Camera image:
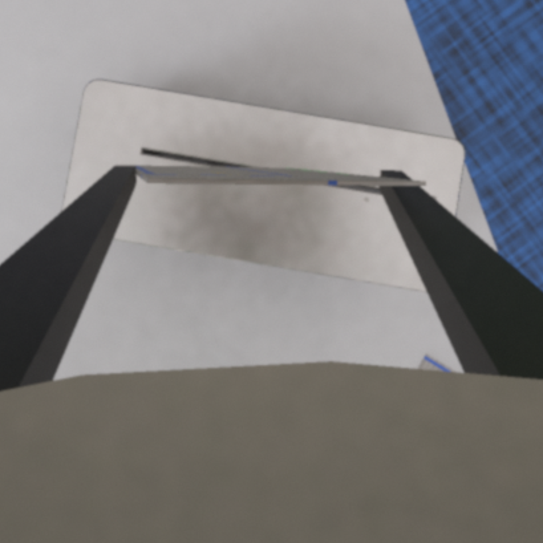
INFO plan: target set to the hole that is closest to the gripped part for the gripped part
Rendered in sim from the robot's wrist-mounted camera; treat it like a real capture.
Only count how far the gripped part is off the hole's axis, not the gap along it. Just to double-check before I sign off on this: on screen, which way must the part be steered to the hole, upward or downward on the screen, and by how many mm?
Upward, 3.1 mm

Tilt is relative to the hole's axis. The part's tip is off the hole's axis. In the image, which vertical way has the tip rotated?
Up

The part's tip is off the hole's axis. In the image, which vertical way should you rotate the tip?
Down

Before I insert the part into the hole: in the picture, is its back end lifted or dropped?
Dropped

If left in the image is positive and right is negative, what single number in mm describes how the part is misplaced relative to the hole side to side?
-4.2 mm

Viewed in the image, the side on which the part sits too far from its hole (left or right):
Right

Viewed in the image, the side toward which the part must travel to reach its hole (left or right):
Left

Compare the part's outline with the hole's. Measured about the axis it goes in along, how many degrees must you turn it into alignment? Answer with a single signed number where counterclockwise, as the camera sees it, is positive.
-9 degrees

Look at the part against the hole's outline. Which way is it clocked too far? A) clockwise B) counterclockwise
B

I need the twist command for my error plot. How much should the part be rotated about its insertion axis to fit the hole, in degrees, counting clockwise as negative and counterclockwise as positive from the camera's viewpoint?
-9°

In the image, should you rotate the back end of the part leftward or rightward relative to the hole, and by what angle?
Leftward, 14°

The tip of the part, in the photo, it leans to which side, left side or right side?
left

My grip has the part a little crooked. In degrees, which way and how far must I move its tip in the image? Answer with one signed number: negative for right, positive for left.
-14°
